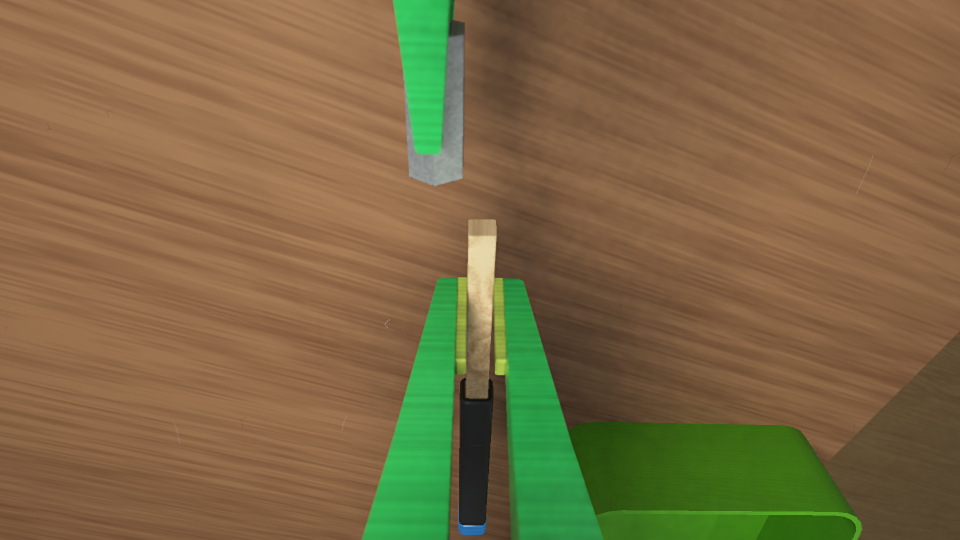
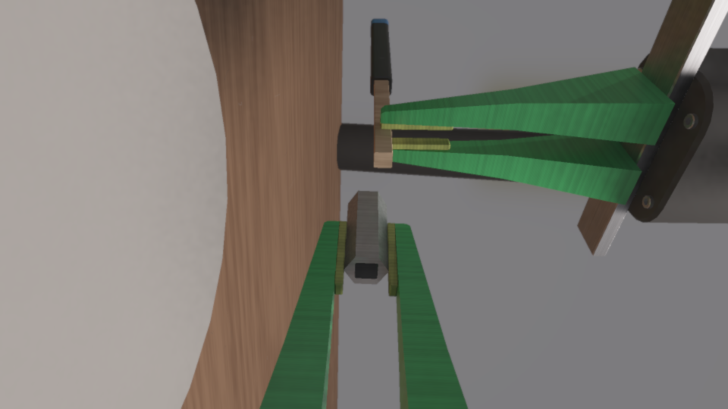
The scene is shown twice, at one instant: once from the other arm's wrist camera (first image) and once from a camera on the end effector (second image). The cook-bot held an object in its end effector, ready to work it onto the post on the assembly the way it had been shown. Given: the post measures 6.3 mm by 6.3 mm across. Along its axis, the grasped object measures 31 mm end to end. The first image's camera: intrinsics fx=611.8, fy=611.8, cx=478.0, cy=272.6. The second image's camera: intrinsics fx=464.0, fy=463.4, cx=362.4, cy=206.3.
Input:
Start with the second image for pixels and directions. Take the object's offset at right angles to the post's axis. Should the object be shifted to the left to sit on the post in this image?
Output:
No
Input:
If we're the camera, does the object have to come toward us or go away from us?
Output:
toward us
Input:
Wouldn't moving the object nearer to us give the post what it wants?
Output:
Yes
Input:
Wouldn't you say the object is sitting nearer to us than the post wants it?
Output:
No
